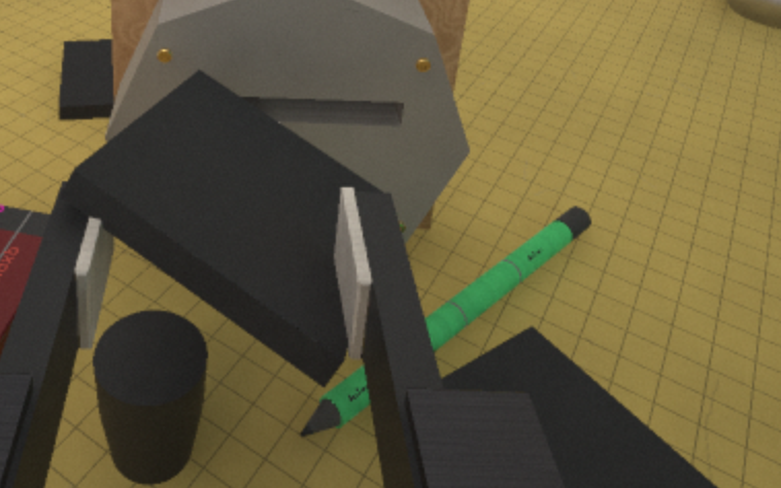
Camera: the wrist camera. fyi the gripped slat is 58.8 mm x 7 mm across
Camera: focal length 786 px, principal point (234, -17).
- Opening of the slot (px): (298, 110)
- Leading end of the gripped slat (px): (284, 139)
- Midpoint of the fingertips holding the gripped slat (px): (225, 217)
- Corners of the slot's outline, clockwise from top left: (194, 94), (404, 102), (400, 126), (193, 118)
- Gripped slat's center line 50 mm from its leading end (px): (230, 222)
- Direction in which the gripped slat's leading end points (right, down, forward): [0.28, -0.15, 0.95]
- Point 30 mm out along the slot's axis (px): (305, 176)
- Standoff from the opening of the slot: 16.2 mm
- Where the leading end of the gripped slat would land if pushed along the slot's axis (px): (281, 106)
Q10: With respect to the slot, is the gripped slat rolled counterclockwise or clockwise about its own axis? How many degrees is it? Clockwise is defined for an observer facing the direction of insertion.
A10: Clockwise, 25.7°
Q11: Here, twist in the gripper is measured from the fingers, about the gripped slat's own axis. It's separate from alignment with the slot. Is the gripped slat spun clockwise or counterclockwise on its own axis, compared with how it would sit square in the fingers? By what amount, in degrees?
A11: Clockwise, 27.8°
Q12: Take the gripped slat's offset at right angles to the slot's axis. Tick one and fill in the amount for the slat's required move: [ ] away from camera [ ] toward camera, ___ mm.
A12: Away from camera, 1.8 mm
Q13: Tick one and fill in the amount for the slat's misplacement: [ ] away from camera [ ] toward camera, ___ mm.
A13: Toward camera, 1.8 mm
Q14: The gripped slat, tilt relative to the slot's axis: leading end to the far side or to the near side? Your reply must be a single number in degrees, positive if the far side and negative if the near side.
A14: +16.3
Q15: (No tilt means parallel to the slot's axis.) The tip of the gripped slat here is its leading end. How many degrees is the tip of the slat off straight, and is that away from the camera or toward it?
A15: 16.3°, away from the camera
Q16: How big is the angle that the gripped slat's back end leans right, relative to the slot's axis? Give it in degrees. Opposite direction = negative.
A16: -13.9
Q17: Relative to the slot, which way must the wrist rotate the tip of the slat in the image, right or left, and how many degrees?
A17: Left, 13.9 degrees
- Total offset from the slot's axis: 5.0 mm
